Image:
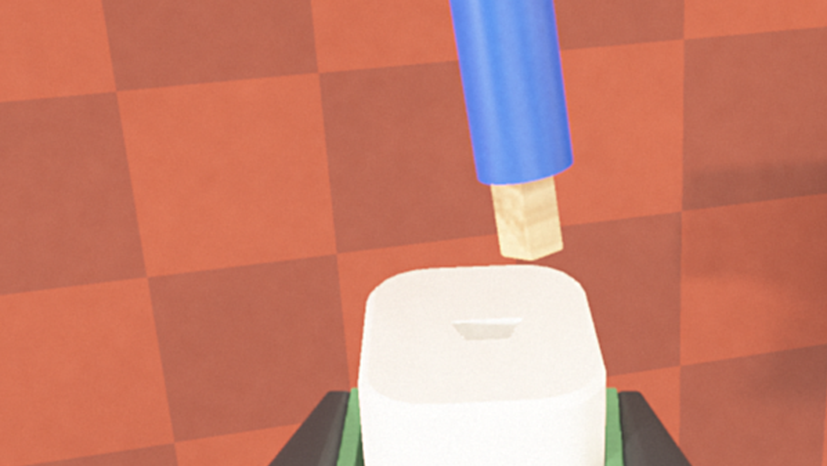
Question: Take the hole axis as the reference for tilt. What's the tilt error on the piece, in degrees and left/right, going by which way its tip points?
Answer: 7° right

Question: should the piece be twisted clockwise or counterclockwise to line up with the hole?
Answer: clockwise

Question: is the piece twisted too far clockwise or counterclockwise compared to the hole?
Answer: counterclockwise

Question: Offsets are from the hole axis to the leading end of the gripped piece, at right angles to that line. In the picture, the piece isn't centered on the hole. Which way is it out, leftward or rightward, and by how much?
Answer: Rightward, 5.4 mm

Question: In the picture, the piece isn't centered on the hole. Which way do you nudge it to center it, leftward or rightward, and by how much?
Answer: Leftward, 5.4 mm

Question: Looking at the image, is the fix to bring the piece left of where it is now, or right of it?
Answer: The fix is to bring it left.

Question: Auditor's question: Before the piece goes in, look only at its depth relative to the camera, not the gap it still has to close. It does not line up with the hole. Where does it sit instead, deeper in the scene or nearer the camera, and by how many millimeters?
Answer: Deeper in the scene, 2.0 mm

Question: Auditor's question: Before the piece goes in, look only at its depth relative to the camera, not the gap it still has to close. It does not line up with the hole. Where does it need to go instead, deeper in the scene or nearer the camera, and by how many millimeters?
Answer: Nearer the camera, 2.0 mm

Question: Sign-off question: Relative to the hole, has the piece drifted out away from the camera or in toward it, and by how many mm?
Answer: Out away from the camera, 2.0 mm

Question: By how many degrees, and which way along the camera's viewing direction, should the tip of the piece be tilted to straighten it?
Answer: 2° away from the camera

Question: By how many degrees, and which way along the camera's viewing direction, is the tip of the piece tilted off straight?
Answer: 2° toward the camera
